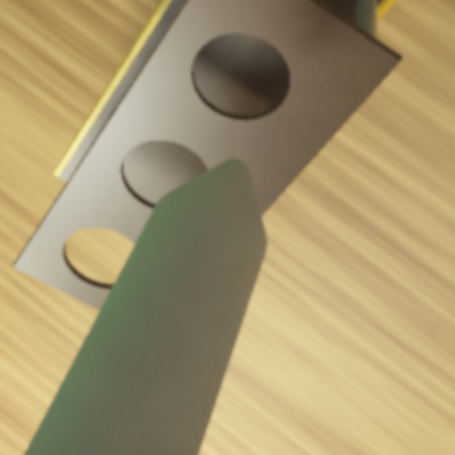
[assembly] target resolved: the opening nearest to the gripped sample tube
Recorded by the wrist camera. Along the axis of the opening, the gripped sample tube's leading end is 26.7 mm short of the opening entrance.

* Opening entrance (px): (240, 78)
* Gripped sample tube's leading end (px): (236, 169)
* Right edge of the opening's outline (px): (289, 90)
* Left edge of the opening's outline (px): (191, 66)
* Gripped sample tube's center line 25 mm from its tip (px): (200, 253)
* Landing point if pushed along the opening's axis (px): (252, 99)
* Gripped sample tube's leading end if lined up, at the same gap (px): (222, 146)
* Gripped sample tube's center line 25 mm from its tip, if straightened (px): (216, 253)
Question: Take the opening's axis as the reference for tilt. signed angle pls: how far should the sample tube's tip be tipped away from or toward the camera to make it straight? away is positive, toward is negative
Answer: +2.1°
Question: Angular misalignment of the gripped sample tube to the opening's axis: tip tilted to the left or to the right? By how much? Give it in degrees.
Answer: 6.4° right
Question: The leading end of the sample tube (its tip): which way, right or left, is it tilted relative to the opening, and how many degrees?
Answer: Right, 6.4°
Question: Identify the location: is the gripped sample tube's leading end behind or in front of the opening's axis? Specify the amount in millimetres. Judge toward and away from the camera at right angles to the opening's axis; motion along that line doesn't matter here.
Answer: 4.7 mm behind
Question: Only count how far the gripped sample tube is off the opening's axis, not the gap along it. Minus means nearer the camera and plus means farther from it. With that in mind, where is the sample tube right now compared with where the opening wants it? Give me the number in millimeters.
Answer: +4.7 mm
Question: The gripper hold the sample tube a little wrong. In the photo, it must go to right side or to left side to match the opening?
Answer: Left side
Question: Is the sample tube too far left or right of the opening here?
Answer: right
